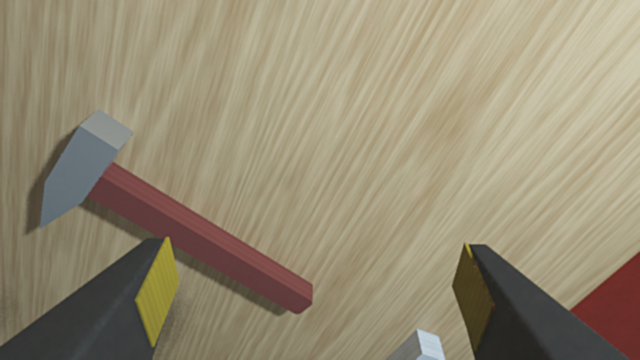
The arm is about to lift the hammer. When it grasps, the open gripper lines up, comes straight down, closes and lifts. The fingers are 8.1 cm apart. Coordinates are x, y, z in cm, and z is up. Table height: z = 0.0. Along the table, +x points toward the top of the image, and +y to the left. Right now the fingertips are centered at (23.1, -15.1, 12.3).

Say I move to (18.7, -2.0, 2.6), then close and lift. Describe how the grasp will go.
The fingers miss it, and close on air.
